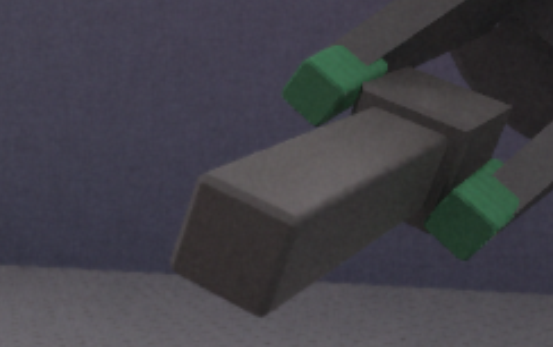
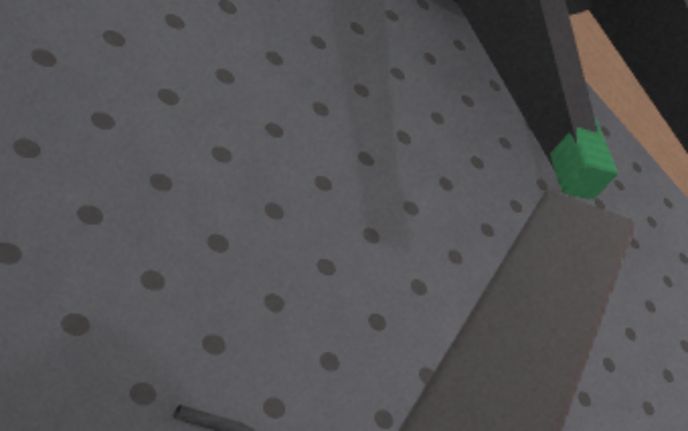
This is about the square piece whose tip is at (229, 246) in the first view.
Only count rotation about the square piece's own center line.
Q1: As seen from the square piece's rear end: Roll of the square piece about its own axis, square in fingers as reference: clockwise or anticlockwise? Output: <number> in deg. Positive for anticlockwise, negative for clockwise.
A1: -20
